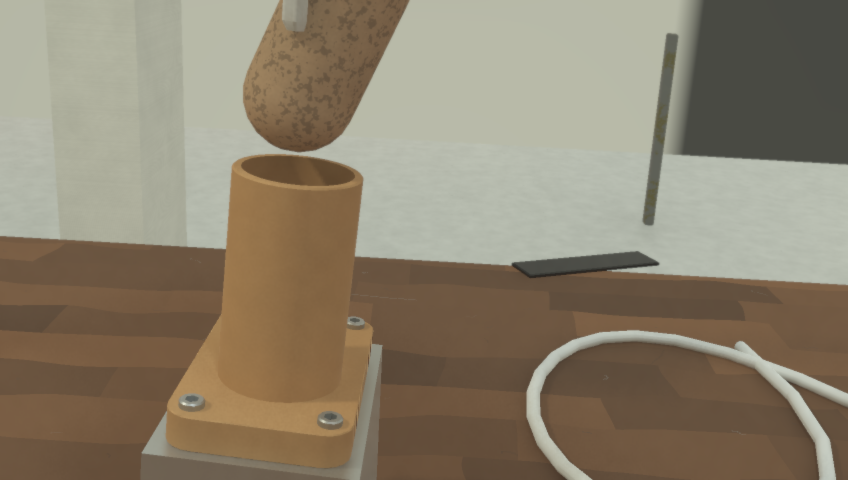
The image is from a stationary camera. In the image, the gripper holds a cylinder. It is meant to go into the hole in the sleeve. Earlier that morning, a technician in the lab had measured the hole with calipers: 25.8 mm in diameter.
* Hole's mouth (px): [298, 170]
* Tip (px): [276, 144]
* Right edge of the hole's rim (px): [354, 175]
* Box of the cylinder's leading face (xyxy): [266, 139, 286, 150]
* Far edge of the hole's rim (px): [299, 156]
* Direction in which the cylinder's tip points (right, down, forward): [-0.45, 0.86, 0.23]
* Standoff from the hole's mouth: 4.5 mm
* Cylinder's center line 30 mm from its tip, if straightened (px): [287, 11]
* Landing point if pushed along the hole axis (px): [275, 163]
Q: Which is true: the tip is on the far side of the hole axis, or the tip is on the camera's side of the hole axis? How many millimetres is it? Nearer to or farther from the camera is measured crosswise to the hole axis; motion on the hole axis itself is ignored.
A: Far side, 3.6 mm
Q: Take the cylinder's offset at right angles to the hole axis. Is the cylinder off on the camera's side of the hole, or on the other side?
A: the other side
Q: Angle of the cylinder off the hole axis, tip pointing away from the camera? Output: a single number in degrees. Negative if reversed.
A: -1
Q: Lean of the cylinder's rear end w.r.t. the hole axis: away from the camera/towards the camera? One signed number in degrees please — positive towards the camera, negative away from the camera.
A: -1
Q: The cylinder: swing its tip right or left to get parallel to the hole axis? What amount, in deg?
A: Right, 20°
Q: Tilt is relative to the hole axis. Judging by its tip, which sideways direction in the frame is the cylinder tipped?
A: Left
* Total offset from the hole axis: 6.5 mm
